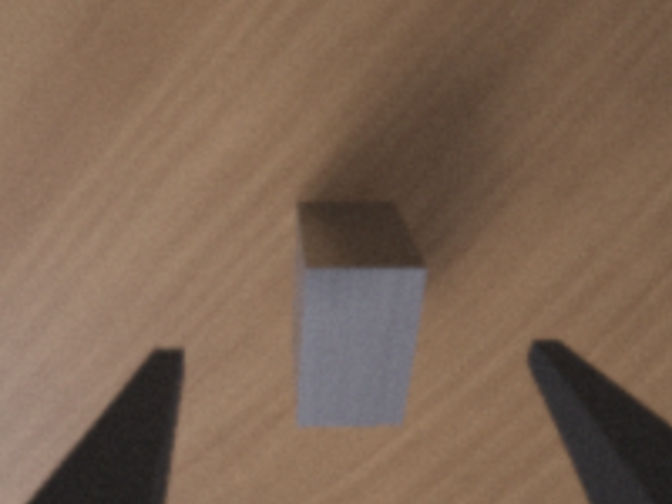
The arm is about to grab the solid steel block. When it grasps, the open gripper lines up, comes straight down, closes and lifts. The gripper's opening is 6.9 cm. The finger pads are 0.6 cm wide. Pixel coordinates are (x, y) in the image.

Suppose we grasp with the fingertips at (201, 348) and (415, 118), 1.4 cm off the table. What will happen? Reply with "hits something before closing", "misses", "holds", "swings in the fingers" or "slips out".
slips out
